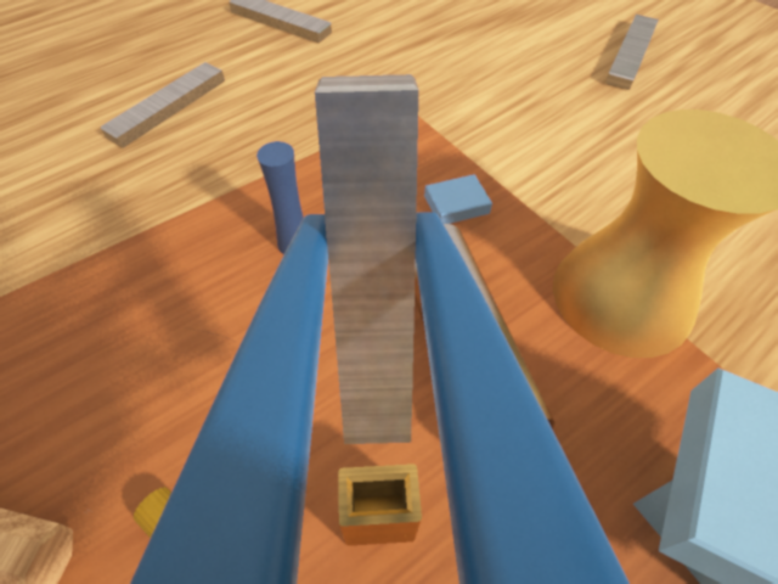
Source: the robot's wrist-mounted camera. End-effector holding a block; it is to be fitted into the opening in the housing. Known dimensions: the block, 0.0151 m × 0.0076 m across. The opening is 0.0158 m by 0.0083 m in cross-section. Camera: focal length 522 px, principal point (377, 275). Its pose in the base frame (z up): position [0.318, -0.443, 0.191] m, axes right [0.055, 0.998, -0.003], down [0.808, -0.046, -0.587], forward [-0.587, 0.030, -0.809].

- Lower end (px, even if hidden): (377, 431)
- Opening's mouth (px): (379, 494)
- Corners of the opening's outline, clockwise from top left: (351, 480), (405, 477), (407, 507), (352, 511)
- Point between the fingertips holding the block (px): (371, 226)
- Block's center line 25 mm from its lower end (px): (374, 350)
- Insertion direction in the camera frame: [0.00, 0.59, 0.81]
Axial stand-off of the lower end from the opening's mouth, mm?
Unclear from nearly end-on: probably 31 to 49 mm. A look from the side would help.
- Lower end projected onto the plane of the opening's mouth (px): (377, 478)
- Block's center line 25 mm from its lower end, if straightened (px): (377, 387)
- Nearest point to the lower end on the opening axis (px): (379, 450)
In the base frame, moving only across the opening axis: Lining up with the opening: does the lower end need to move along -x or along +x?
+x
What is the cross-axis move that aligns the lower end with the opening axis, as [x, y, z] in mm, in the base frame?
[4.4, 0.1, 0.0]
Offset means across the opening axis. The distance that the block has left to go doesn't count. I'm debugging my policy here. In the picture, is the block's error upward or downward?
Upward
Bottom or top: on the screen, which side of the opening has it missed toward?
top
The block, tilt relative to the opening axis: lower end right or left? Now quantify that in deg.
1.0 degrees right
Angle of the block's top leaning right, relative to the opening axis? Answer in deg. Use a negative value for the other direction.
-1.0
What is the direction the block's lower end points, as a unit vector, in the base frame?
[0.36, 0.00, -0.93]
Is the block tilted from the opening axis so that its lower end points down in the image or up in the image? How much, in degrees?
20.8 degrees down
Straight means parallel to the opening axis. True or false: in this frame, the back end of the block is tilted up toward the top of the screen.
True
